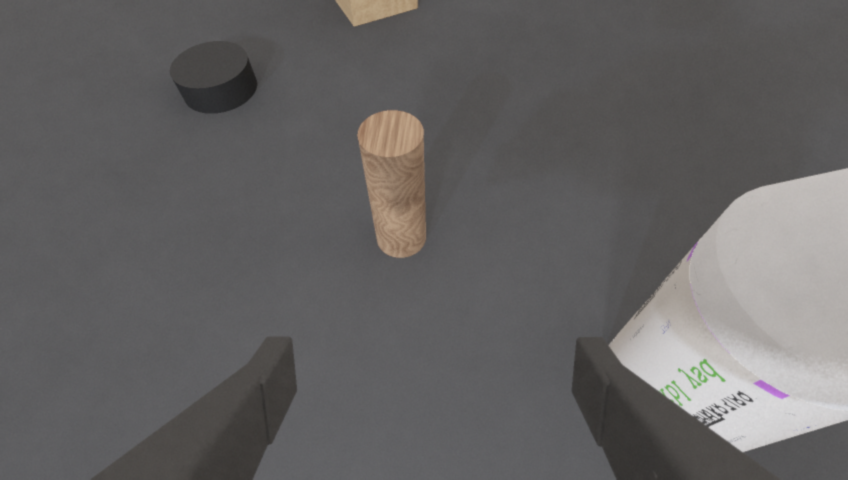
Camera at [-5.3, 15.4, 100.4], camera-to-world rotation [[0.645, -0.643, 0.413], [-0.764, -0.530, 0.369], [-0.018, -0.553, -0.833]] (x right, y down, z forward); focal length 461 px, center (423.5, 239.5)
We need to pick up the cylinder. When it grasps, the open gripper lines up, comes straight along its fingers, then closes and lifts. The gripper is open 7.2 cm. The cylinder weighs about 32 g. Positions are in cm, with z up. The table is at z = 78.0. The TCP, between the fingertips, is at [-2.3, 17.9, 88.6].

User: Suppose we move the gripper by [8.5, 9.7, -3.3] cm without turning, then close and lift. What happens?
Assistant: It's held firmly, and lifts cleanly.
